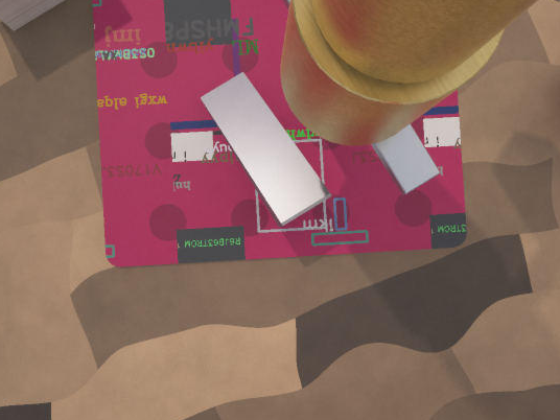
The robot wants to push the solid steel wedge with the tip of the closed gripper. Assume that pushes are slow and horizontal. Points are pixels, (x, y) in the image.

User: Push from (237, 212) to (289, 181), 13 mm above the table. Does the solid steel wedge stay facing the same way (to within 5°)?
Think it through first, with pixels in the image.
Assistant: In the image, it goes mostly right.
The center of mass is at (273, 165).
The push's line passes below the center of mass.
Pushing right, below the center of mass, turns it counterclockwise.
Answer: No.
